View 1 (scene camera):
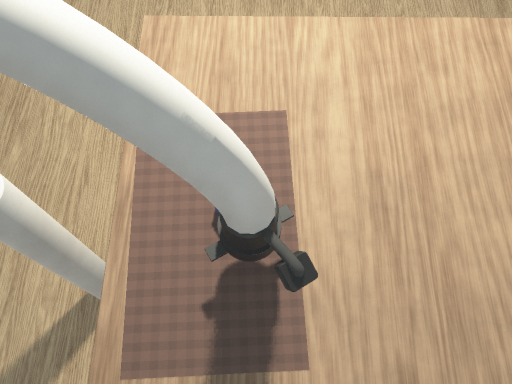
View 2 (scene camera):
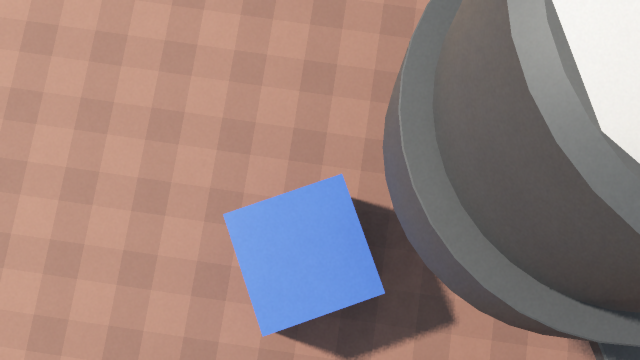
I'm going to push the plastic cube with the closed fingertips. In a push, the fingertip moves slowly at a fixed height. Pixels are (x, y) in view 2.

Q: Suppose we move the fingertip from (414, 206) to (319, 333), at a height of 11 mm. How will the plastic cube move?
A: It slides, and turns clockwise by about 45° (seen from above).
